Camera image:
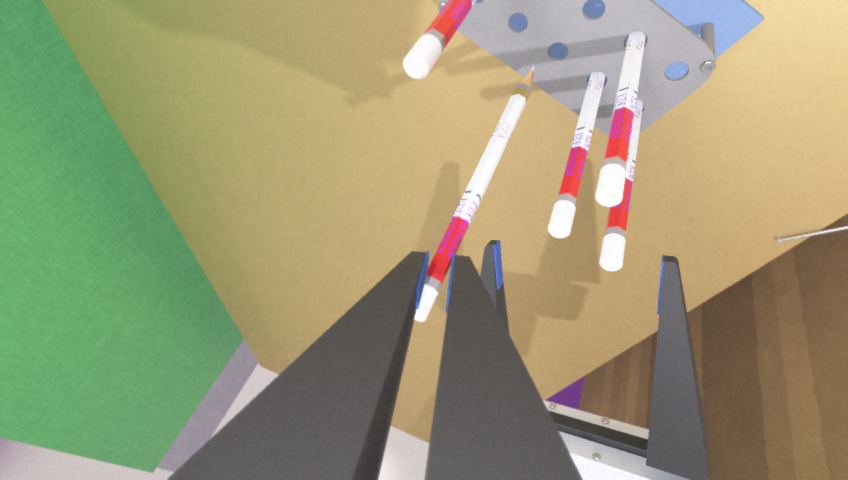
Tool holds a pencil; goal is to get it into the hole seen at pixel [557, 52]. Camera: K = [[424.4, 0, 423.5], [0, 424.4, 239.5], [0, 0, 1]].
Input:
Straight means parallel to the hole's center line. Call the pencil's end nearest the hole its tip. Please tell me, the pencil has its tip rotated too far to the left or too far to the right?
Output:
Too far to the right.
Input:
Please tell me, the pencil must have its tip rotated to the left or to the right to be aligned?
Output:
To the left.
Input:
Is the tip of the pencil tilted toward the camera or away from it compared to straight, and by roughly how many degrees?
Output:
Toward the camera, 14°
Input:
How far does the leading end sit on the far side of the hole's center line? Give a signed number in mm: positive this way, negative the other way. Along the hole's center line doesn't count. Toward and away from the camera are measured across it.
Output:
6.7
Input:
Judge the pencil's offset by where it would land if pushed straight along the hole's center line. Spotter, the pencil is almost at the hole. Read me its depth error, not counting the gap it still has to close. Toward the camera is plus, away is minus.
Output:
-6.7 mm
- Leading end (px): (534, 66)
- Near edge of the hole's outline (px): (561, 43)
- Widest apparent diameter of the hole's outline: 20 px
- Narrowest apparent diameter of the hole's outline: 18 px
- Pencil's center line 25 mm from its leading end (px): (515, 105)
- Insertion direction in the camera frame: [0.36, -0.75, 0.55]
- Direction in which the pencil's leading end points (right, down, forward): [0.42, -0.84, 0.34]
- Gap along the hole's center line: 6.1 mm
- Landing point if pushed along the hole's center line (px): (537, 59)
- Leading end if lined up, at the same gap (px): (555, 59)
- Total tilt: 14°
